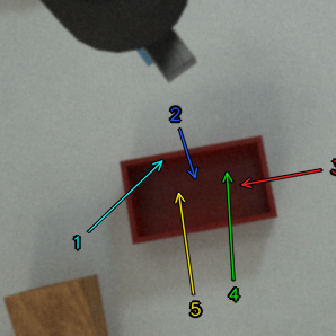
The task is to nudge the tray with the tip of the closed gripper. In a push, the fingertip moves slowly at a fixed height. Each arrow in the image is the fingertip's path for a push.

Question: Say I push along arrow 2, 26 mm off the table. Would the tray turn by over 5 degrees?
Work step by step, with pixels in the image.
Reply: The push goes from [179, 129] to [195, 177].
In the image, it goes mostly down.
The center of mass is at [200, 191].
The push's line passes through the center of mass.
Pushing down, through the center of mass, slides it with almost no turn.
Answer: No
